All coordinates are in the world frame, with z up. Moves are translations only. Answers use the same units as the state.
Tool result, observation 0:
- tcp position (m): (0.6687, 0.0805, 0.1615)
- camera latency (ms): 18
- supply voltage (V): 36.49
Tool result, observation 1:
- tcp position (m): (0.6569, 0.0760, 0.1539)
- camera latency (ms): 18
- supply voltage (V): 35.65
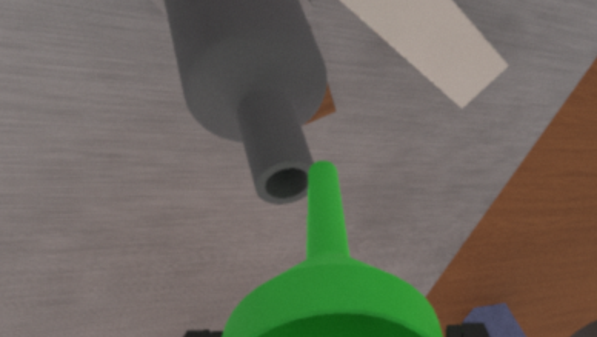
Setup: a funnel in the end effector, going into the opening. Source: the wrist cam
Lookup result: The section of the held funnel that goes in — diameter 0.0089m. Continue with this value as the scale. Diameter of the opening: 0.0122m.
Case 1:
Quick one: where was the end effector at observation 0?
(0.6687, 0.0805, 0.1615)
